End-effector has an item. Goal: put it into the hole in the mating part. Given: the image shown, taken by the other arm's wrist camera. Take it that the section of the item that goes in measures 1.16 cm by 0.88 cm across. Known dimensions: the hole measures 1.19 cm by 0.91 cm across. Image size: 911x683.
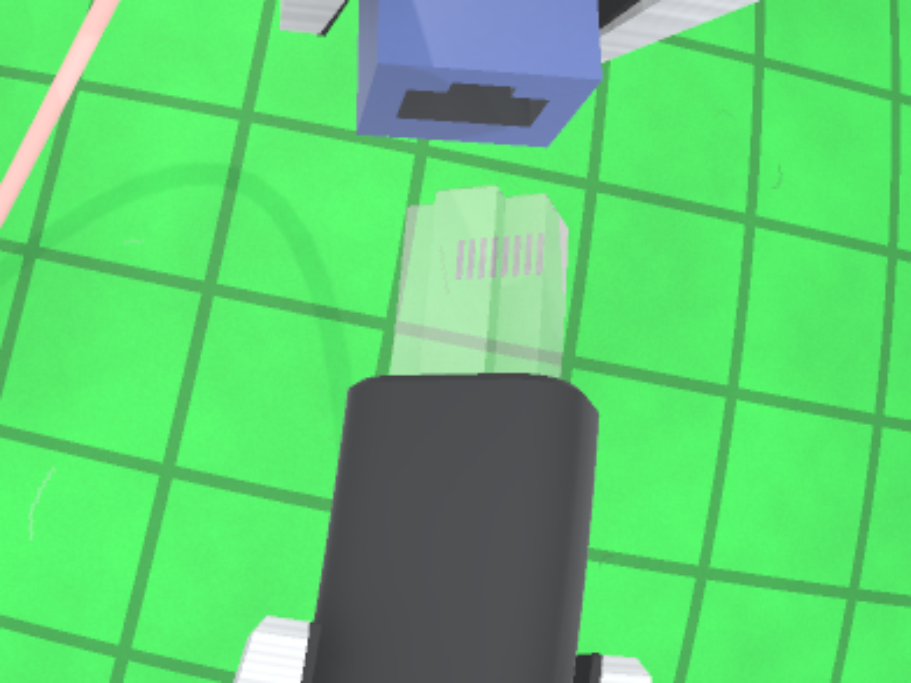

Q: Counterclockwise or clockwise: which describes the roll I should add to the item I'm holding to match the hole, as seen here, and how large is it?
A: Clockwise, 31°.

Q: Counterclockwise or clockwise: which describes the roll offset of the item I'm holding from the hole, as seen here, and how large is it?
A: Counterclockwise, 31°.

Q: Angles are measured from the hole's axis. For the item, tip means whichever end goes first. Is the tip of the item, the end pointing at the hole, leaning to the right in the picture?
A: Yes

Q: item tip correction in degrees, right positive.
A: -3

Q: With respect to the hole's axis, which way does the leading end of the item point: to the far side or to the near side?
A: far side

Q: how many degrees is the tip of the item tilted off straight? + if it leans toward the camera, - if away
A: -9°

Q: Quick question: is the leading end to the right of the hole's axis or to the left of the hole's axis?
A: right

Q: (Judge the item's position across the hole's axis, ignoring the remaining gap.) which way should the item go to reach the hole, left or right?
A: left
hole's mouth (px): [471, 109]
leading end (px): [488, 215]
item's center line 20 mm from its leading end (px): [467, 462]
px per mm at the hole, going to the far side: 4.1
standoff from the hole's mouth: 9.2 mm
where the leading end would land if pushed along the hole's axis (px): [488, 106]
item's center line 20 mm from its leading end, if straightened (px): [480, 468]
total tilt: 10°
